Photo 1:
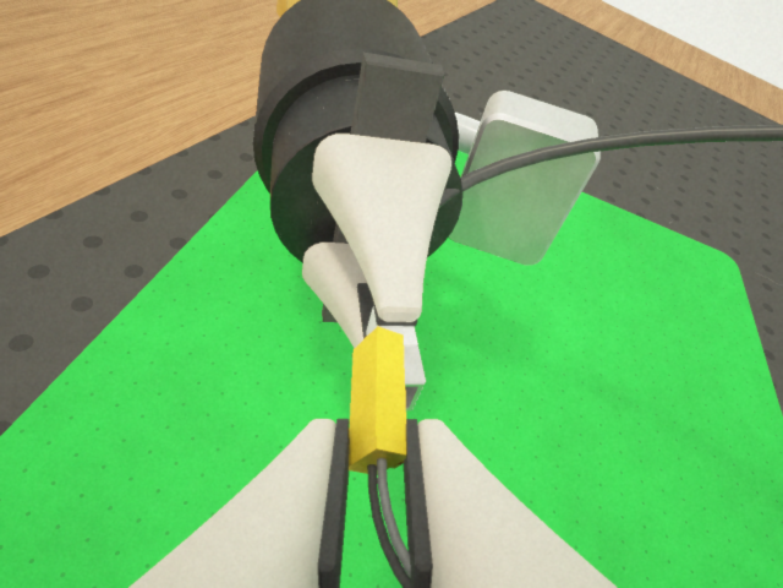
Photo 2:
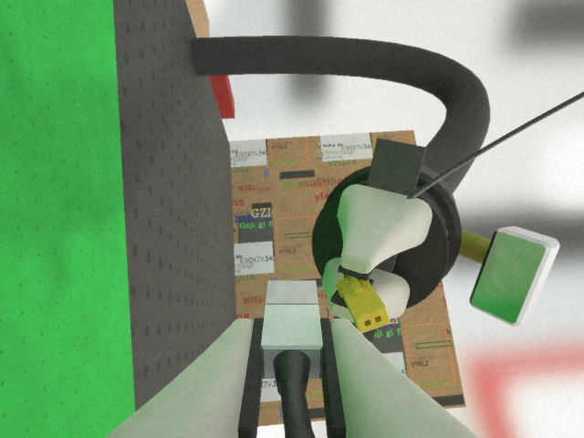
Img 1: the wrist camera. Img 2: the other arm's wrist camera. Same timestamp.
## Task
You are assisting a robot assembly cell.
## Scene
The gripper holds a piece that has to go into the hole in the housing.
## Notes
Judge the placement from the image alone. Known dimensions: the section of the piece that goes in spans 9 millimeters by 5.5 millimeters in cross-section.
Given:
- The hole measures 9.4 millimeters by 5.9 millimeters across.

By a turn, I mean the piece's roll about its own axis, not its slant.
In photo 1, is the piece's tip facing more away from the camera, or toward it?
away
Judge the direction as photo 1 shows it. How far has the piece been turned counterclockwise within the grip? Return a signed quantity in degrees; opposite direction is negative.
-29
